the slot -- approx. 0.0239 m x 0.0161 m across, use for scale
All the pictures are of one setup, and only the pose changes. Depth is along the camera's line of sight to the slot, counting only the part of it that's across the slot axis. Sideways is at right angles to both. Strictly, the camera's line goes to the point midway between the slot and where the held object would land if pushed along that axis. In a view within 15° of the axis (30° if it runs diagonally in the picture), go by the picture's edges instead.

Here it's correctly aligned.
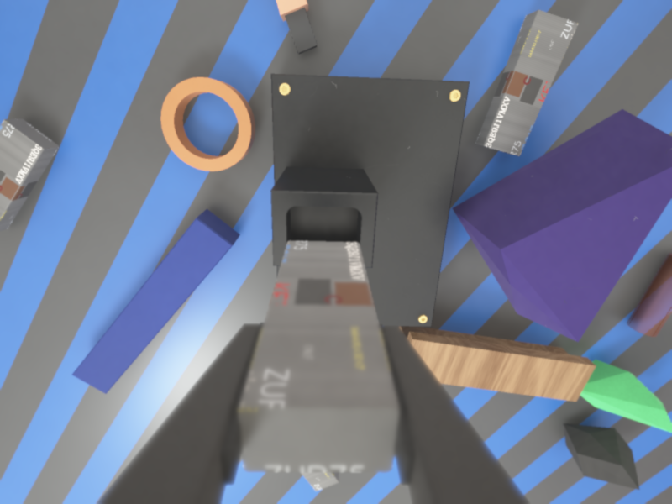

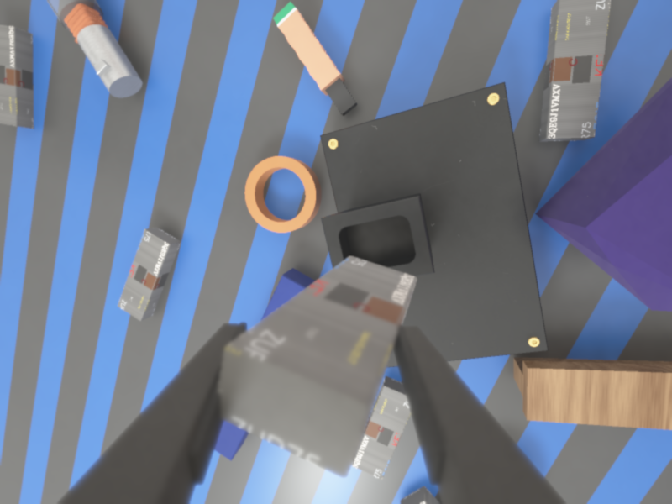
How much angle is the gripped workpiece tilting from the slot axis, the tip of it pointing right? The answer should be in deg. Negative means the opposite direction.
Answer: 5
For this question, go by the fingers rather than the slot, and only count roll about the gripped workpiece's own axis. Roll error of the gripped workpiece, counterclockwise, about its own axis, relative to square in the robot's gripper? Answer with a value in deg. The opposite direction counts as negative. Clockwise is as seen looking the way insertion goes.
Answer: -12
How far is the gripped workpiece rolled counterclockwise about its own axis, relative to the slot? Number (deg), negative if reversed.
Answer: -28
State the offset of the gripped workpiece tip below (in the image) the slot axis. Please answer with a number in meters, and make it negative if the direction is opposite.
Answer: 0.0060
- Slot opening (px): [376, 245]

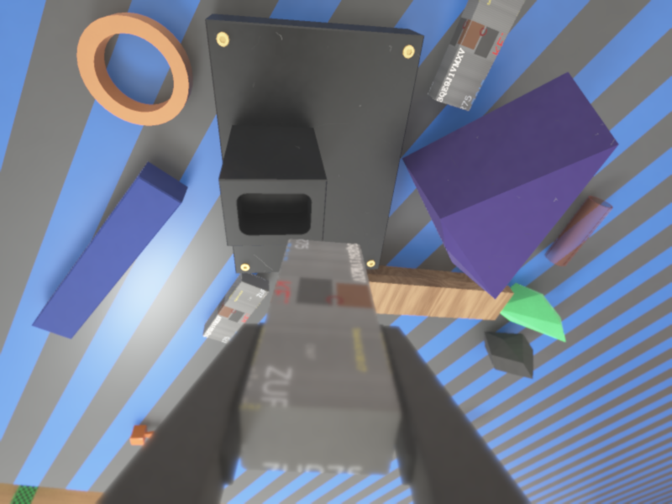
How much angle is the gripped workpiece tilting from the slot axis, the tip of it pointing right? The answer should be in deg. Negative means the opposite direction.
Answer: 6
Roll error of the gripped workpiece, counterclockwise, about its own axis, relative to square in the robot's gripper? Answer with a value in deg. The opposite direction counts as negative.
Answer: -3
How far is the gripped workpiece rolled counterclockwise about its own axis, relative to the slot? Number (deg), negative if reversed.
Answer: -2
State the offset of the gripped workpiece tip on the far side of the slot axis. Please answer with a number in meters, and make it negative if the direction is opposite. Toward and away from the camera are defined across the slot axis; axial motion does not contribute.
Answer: -0.0043
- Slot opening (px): [275, 215]

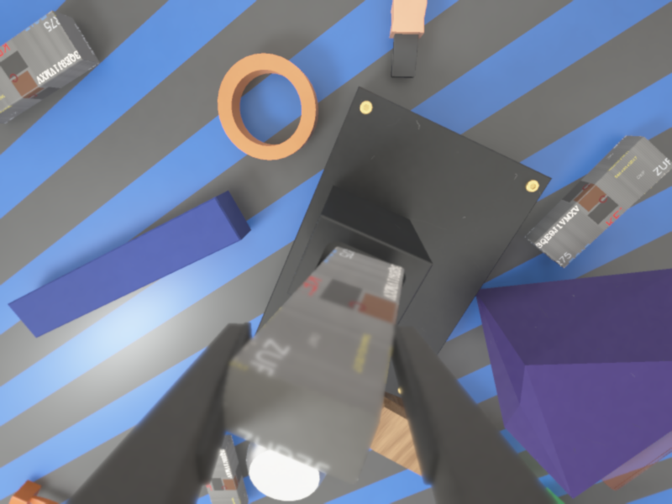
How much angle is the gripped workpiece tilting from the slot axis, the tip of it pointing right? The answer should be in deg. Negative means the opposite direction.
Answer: 9
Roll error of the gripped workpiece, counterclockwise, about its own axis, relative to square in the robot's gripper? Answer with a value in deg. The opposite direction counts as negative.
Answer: -13
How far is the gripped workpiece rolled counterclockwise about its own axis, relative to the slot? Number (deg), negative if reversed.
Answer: 9
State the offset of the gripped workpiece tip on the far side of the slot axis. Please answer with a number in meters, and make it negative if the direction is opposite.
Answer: -0.0035
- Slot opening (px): [357, 279]

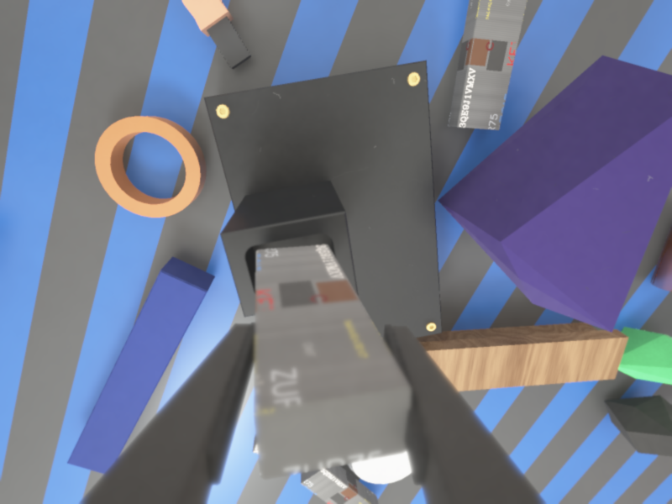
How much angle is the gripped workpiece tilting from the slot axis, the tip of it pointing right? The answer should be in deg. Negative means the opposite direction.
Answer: -6
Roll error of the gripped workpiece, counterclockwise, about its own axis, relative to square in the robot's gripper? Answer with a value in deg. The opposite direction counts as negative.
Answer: 3
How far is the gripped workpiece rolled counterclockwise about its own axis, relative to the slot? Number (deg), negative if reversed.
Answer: -9
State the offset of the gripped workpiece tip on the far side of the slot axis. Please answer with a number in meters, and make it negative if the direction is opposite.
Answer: -0.0022
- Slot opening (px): [292, 267]

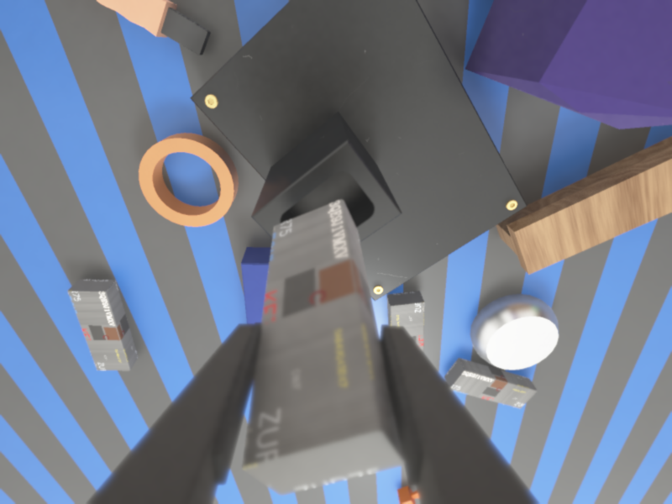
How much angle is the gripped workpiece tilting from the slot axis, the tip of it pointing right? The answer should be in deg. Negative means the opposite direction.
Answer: -1
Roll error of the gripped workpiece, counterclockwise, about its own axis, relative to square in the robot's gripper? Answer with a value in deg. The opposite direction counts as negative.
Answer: 25
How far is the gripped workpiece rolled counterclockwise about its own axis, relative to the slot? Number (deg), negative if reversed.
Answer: -15
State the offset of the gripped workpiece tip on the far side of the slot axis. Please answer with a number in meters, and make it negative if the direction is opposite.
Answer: -0.0010
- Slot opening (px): [327, 215]

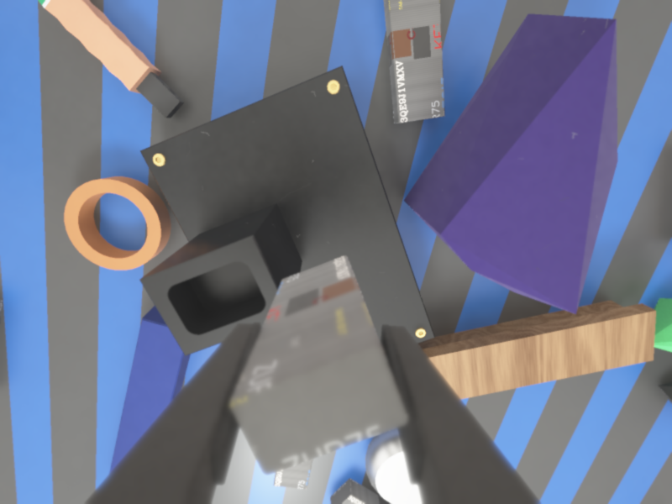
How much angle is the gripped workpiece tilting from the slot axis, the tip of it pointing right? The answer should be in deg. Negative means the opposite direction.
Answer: 2
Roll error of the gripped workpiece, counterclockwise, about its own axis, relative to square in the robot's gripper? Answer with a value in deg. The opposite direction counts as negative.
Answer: 23
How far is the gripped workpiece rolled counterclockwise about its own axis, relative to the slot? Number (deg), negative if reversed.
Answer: 0
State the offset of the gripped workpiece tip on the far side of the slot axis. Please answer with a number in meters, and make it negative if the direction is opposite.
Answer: -0.0146
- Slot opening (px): [217, 299]

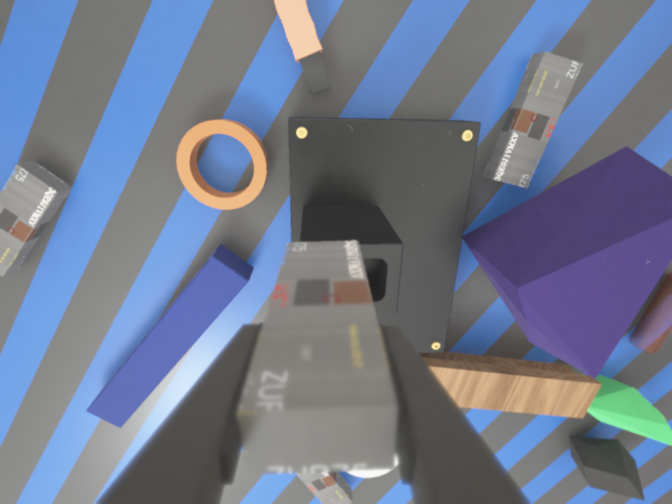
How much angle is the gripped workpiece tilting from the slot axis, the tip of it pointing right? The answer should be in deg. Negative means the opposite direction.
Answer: 2
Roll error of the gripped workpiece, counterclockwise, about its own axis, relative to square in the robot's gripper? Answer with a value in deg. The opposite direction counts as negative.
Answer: 3
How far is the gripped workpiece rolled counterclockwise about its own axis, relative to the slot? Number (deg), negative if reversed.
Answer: 2
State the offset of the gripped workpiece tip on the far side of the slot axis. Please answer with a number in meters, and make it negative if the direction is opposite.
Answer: -0.0171
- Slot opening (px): [350, 280]
